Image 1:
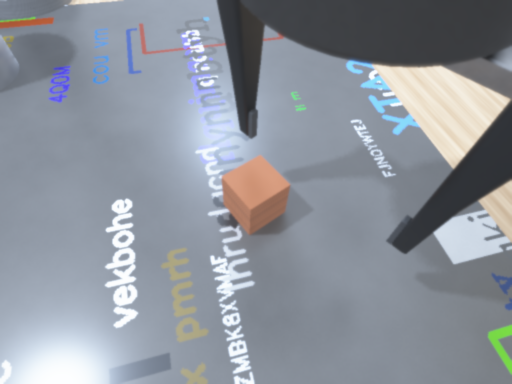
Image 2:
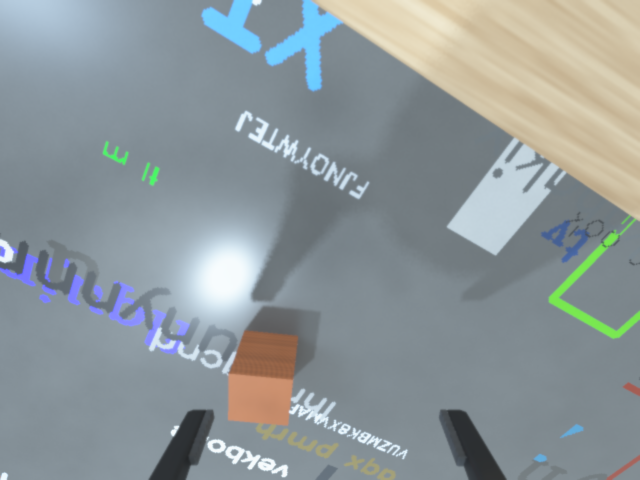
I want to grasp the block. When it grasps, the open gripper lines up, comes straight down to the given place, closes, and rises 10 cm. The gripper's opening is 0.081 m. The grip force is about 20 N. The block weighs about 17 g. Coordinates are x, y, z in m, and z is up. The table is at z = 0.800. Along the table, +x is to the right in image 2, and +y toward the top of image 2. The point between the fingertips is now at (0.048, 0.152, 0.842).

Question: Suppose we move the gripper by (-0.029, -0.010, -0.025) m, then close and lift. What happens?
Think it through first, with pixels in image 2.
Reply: Open fingertips: (170, 380) and (351, 380)
Their height above the table: 0.017 m
Way in: clear.
The fingers overlap it by 0.010 m from their tips.
Width at the pads: 0.026 m
Once gripped, the pads press on it about 5° from head-on.
Weight: about 17 g
Center of mass: (265, 375), 0.001 m horizontally from the middle of where it's gripped
The pads can hold that.
Answer: It's held firmly, and lifts cleanly.

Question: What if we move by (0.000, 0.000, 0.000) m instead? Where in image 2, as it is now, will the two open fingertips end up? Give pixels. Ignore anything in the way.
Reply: (215, 412) and (439, 413)

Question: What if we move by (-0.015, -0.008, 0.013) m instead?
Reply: (159, 462) and (401, 463)
